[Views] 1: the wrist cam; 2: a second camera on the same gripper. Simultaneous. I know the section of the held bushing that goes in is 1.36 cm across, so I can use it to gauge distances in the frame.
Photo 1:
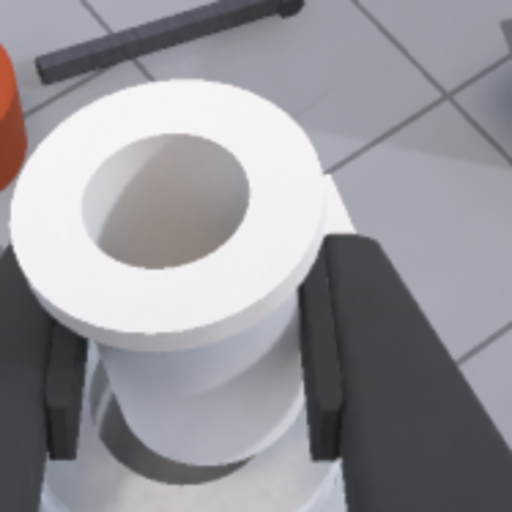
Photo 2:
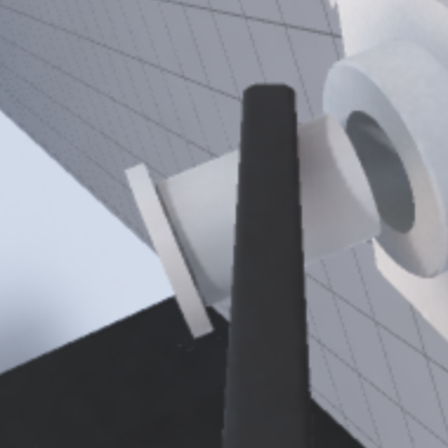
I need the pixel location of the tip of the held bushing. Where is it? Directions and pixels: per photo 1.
(212,379)

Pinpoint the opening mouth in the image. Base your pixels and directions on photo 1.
(184,395)

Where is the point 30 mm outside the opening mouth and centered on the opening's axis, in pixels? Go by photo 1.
(182,182)

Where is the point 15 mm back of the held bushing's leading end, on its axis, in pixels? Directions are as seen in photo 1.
(181,260)

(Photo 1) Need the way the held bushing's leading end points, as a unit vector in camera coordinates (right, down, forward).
[0.13, 0.53, 0.84]

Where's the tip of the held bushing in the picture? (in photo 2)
(353,174)

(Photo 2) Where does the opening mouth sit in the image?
(379,172)

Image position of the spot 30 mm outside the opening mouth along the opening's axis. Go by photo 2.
(115,289)

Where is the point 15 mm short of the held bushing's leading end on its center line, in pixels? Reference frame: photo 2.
(217,230)

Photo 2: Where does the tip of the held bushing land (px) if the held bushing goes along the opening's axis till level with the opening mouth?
(381,161)

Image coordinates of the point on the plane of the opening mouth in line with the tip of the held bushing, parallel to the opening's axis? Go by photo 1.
(211,397)

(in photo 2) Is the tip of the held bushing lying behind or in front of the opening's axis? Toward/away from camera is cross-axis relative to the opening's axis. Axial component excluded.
In front

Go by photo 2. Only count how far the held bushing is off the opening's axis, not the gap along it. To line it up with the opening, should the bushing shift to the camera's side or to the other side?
the other side

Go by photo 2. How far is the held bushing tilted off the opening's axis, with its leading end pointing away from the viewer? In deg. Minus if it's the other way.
-11

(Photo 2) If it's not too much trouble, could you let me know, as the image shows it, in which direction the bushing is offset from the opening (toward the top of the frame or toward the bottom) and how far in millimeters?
Toward the top of the frame, 0.9 mm

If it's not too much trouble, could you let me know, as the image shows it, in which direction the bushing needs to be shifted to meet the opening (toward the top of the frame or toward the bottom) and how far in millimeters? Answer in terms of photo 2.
Toward the bottom of the frame, 0.9 mm
